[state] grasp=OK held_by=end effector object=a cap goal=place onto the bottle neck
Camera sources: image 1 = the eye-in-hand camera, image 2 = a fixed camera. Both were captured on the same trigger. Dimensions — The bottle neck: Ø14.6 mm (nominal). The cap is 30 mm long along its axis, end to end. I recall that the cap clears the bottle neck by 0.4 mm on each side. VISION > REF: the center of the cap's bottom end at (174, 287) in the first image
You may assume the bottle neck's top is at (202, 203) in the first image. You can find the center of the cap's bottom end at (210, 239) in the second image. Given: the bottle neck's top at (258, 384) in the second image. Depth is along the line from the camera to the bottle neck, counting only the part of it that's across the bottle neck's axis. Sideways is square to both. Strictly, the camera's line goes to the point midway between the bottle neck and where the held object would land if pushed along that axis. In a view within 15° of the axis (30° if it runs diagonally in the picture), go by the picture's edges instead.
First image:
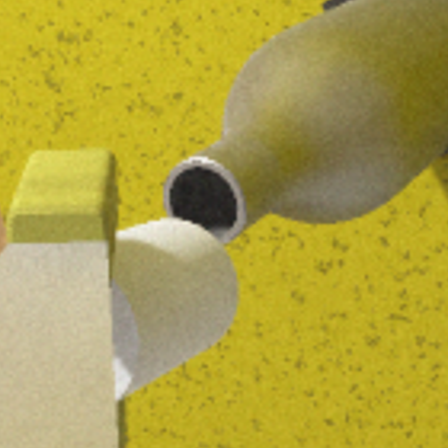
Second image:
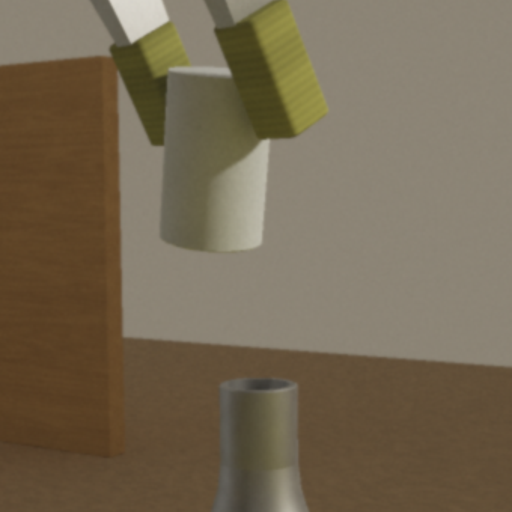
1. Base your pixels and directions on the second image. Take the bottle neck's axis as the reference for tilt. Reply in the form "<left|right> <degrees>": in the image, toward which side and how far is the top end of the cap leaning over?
right 5
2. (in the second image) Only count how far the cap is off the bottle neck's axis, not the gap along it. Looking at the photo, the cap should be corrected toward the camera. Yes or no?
No
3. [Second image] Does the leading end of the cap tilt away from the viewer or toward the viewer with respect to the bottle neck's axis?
away
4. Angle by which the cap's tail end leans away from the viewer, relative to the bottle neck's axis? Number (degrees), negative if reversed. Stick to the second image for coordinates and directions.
-11
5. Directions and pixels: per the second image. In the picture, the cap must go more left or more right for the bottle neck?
More right
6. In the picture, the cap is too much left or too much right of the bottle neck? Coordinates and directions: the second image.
Too much left
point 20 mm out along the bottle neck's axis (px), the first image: (139, 245)
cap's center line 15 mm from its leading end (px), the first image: (124, 309)
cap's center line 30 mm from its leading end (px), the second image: (221, 73)
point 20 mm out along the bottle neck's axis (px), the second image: (256, 277)
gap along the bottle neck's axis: 27 mm
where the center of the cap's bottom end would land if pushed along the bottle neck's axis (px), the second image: (212, 389)
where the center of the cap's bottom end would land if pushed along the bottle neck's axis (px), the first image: (260, 223)
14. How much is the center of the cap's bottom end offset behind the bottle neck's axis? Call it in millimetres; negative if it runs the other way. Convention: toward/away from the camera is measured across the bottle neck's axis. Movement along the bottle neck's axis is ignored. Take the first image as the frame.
-6
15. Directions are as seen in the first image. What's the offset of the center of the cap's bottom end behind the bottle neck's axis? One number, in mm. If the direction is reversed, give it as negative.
-6
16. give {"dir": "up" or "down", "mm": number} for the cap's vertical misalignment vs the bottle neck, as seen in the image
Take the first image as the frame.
{"dir": "down", "mm": 8}
